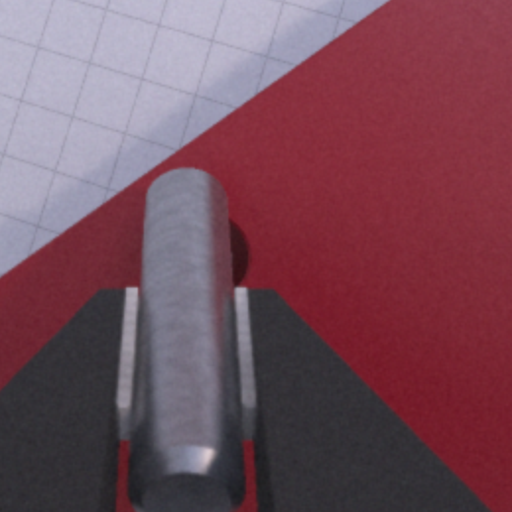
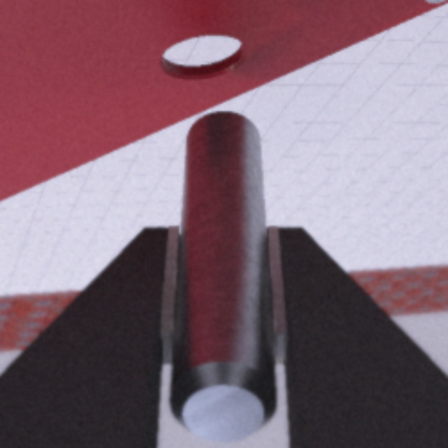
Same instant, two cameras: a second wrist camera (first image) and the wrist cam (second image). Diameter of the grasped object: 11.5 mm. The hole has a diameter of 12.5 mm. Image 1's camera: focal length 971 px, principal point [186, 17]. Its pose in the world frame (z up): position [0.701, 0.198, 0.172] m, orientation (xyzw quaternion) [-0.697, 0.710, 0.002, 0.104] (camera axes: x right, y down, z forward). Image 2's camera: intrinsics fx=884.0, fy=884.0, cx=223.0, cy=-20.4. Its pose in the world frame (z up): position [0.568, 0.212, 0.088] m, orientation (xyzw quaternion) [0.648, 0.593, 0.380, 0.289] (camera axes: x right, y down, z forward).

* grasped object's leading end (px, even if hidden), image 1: [186, 196]
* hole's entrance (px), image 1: [206, 257]
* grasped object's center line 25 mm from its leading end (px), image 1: [186, 318]
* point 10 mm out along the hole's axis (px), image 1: [197, 264]
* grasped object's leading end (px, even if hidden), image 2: [223, 136]
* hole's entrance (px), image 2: [203, 58]
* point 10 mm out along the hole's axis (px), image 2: [213, 118]
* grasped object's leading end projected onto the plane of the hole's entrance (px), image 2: [215, 84]
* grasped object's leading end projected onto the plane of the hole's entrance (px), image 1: [195, 194]
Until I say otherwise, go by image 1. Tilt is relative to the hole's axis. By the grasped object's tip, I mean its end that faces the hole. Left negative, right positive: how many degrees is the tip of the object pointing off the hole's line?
-7.3°
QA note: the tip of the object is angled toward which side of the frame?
Left
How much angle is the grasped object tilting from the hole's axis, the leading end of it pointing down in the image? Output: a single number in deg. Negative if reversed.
-32.4
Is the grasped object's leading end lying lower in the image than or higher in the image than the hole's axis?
higher
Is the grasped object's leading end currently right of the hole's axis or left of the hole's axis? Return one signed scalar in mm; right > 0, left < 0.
-1.7
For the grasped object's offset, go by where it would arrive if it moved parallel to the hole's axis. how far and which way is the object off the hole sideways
1.7 mm left
